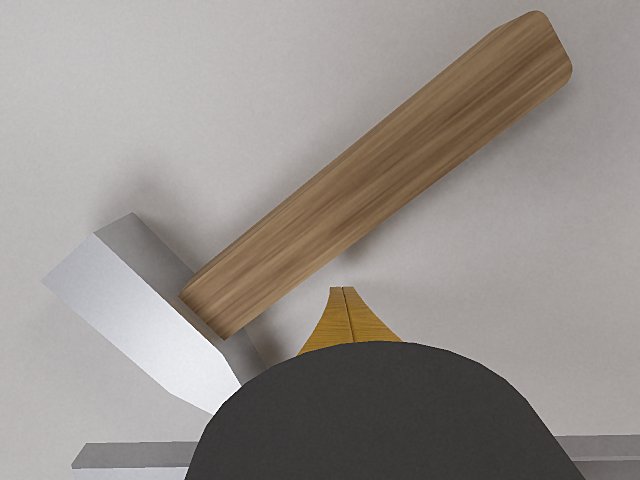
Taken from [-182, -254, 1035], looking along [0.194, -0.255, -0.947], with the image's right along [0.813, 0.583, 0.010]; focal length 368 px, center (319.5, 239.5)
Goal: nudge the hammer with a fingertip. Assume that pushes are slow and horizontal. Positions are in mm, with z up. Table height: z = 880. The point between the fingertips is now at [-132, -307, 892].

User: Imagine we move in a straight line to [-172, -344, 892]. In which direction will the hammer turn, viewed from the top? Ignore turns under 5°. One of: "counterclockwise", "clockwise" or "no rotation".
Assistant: counterclockwise

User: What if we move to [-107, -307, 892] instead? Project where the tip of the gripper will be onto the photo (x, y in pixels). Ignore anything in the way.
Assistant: [385, 321]
